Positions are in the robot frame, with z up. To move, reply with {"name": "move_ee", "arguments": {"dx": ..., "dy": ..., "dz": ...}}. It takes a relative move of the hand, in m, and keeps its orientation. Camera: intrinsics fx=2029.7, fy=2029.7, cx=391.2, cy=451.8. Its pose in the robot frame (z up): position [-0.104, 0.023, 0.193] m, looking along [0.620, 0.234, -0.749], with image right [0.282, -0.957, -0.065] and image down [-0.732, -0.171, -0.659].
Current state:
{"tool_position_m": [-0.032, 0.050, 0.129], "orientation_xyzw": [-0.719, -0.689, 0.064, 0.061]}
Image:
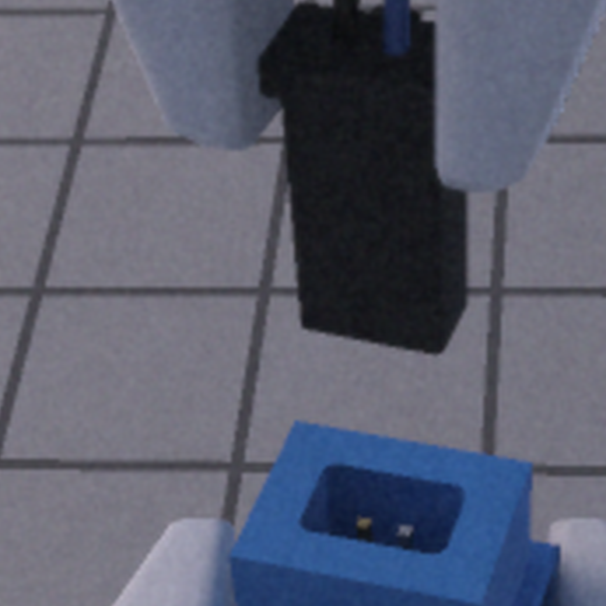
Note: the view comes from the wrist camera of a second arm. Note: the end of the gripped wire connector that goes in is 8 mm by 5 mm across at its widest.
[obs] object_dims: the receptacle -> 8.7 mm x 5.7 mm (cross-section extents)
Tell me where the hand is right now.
[-0.032, 0.050, 0.129]

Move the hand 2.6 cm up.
{"name": "move_ee", "arguments": {"dx": 0.000, "dy": 0.000, "dz": 0.026}}

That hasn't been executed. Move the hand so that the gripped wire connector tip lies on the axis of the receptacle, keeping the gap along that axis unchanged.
{"name": "move_ee", "arguments": {"dx": -0.002, "dy": 0.000, "dz": 0.000}}
